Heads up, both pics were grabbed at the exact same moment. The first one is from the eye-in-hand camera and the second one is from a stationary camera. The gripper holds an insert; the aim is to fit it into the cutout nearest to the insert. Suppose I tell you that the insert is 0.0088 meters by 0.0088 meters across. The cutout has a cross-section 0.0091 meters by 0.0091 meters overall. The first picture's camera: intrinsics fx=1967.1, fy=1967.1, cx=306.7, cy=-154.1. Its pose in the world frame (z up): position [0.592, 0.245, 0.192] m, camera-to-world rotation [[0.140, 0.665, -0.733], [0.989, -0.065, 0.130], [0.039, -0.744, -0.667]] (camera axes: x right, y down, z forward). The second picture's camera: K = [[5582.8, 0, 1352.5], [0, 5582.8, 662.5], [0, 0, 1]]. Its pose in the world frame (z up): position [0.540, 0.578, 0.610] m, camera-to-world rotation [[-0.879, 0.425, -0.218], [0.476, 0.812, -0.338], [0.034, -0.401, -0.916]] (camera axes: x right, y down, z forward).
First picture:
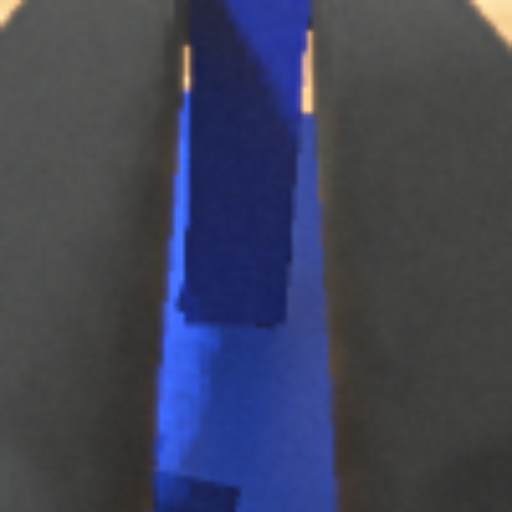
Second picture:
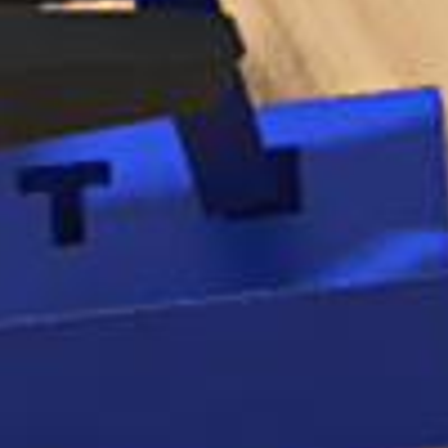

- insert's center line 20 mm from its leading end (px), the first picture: (241, 141)
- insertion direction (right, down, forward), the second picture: [-0.03, 0.40, 0.92]
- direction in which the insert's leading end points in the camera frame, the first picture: [-0.05, 0.74, 0.67]
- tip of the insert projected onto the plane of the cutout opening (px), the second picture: (236, 190)
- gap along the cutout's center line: 2.9 mm

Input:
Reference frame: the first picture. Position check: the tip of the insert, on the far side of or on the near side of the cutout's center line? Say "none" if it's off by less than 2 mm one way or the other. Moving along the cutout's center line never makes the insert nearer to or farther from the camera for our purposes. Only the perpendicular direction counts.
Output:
near side

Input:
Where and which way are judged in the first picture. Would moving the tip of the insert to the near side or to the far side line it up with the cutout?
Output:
far side
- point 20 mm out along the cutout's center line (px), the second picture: (234, 96)
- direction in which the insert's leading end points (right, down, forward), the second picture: [-0.03, 0.39, 0.92]
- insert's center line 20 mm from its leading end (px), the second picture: (205, 92)
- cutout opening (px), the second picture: (261, 182)
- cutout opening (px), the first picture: (235, 278)
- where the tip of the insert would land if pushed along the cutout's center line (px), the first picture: (234, 305)
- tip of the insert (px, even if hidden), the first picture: (235, 286)
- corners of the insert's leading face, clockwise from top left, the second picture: (189, 159), (255, 138), (276, 195), (209, 217)
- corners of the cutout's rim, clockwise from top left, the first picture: (199, 229), (294, 248), (273, 329), (174, 309)

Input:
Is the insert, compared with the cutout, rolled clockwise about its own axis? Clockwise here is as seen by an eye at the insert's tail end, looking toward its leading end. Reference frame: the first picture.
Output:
no

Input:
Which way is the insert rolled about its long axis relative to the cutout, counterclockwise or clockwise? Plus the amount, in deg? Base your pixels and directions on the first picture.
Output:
counterclockwise, 13°
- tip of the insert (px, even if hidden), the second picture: (232, 177)
